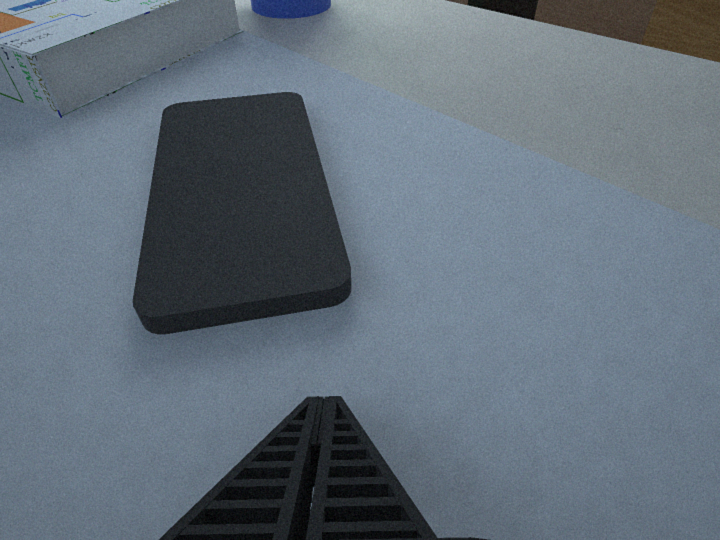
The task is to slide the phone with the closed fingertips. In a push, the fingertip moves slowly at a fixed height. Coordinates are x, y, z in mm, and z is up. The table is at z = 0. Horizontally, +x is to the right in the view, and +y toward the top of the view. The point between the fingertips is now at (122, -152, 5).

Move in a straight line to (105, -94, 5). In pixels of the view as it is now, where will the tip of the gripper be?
(285, 270)

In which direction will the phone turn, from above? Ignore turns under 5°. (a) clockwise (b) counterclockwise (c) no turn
c
